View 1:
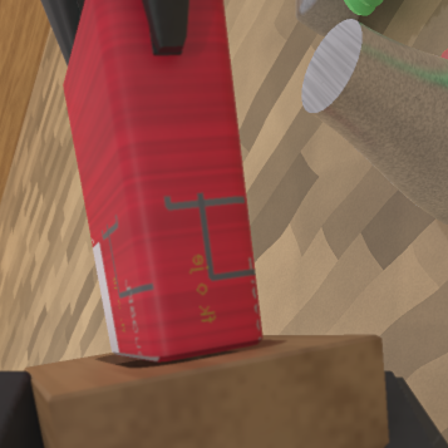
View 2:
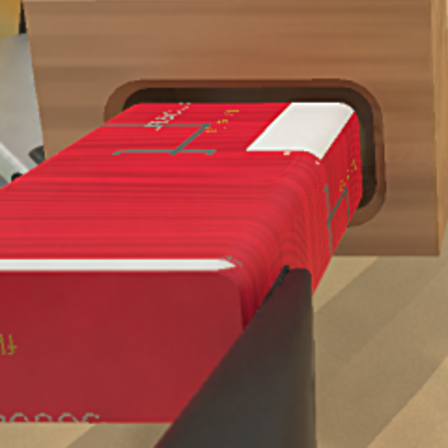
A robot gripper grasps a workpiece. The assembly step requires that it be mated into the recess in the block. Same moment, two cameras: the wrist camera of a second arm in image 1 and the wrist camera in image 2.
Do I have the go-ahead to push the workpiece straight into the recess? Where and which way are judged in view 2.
Yes. It's lined up and straight, so push it straight in.
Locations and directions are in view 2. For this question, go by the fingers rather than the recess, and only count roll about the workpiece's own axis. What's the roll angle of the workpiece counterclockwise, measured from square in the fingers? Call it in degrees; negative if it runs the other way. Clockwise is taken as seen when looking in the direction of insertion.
0
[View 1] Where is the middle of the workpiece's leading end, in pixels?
[178, 350]
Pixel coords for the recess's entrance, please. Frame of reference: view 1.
[178, 350]
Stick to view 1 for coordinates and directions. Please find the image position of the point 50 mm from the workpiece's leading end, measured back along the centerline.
[131, 44]
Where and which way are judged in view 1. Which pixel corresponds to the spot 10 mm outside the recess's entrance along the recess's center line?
[170, 295]
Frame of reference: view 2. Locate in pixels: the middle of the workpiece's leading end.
[245, 155]
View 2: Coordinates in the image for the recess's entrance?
[246, 155]
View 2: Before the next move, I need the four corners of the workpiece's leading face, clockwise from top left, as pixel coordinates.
[129, 107], [353, 106], [359, 202], [140, 203]
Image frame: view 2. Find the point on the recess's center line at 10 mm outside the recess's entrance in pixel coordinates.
[222, 179]
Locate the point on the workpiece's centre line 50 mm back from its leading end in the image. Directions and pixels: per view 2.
[68, 341]
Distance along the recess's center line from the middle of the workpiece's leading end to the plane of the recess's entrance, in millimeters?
0 mm
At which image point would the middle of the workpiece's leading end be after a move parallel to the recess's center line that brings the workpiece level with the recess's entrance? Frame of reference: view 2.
[246, 155]
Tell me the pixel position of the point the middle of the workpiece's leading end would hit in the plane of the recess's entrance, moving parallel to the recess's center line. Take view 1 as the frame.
[178, 350]
